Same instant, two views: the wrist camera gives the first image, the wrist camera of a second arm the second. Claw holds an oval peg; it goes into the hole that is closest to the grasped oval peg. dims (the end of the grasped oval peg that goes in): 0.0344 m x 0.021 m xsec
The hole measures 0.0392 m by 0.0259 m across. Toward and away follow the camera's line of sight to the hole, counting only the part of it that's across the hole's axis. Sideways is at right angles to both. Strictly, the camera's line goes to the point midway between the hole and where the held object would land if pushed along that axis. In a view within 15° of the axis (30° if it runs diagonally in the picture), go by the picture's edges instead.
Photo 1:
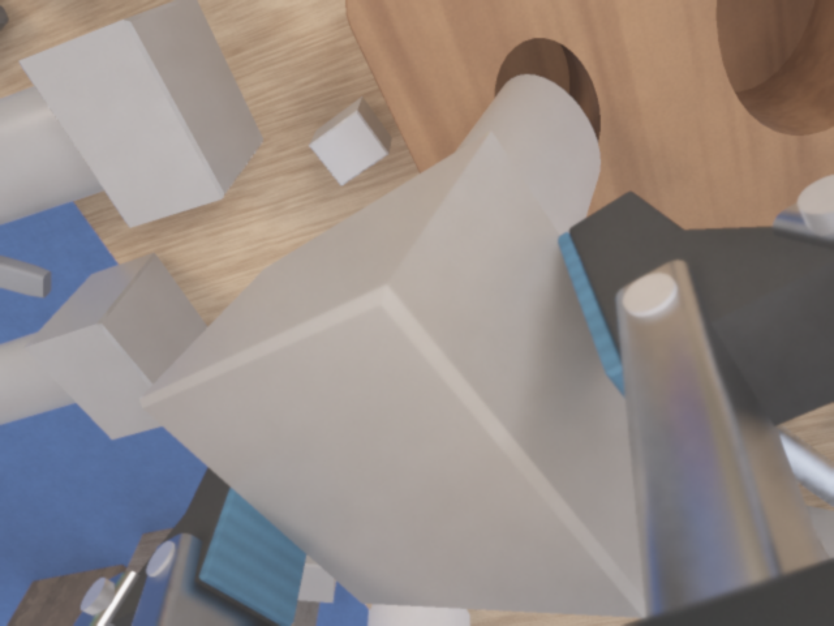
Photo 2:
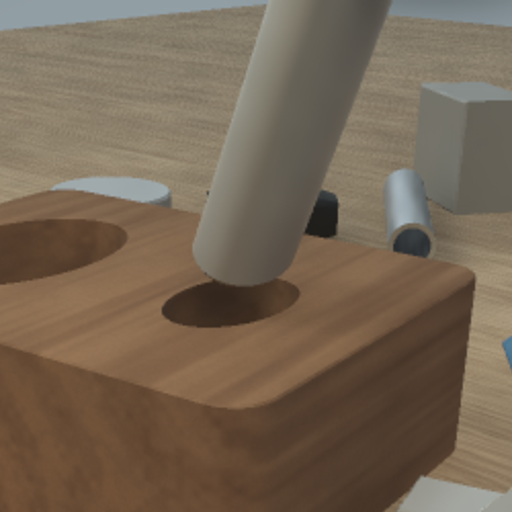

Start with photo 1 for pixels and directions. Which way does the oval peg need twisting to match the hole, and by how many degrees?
Clockwise, 13°
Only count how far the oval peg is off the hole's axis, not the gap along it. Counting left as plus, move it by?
-2.0 mm
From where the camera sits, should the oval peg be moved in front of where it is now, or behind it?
in front
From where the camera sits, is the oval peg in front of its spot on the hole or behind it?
behind
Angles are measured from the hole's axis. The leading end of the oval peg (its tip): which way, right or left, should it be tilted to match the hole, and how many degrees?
Left, 20°
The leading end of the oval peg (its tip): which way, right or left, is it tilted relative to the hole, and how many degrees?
Right, 20°
